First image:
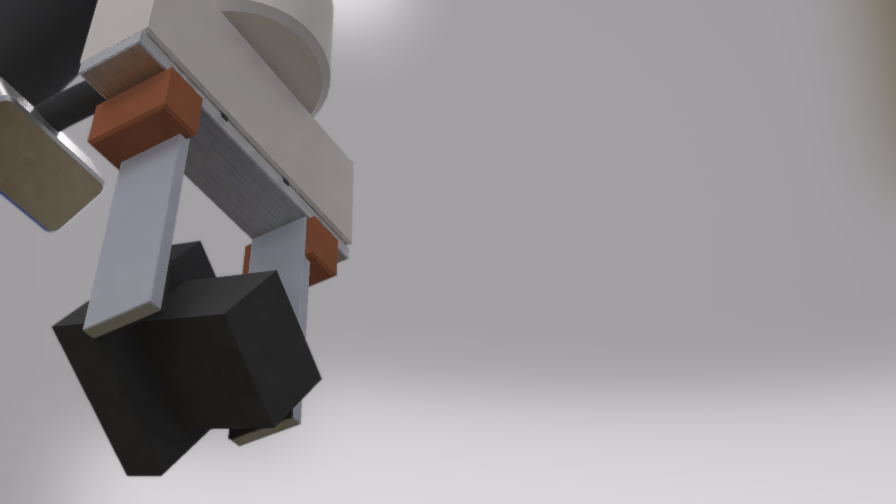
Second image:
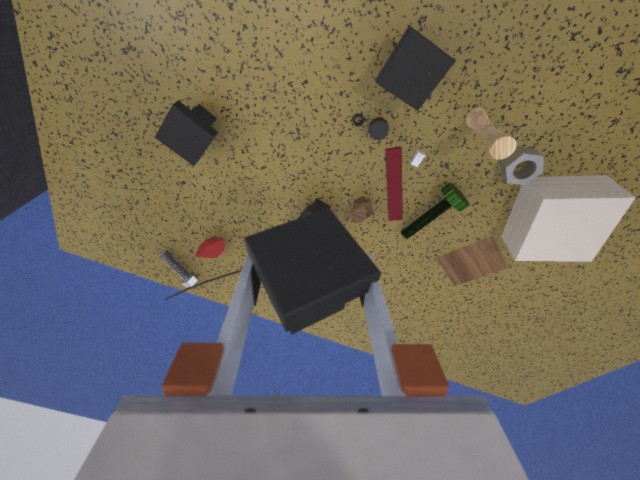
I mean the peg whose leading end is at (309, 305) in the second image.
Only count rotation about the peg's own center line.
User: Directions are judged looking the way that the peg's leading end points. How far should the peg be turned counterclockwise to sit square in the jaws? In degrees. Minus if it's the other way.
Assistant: -28
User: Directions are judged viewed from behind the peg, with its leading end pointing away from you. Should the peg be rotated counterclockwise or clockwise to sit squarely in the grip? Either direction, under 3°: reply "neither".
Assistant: clockwise
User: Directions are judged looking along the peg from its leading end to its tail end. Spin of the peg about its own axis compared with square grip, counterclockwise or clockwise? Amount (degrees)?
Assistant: clockwise, 28°
